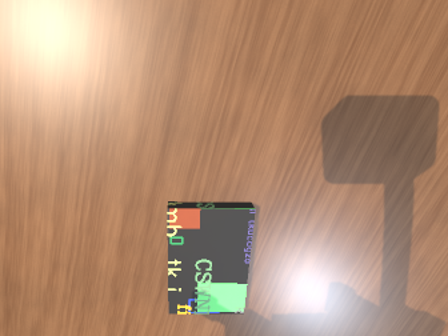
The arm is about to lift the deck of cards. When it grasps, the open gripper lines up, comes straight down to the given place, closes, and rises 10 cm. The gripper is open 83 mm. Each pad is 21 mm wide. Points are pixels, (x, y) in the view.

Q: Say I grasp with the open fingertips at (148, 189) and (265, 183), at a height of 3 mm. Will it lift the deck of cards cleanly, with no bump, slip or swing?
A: No.
